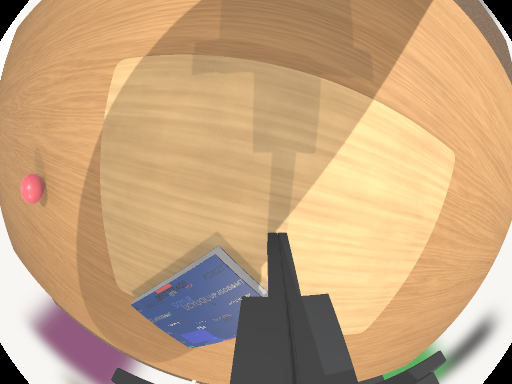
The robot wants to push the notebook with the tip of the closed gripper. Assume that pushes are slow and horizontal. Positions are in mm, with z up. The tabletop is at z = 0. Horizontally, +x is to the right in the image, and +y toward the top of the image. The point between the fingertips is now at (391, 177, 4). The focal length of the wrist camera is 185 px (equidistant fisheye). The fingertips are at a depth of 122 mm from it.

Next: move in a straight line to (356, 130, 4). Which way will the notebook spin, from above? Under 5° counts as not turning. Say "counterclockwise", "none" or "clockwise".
none

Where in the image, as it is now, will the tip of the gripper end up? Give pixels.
(230, 286)

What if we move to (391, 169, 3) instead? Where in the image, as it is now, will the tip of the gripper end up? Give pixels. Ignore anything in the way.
(276, 248)

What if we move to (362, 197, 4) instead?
(233, 211)
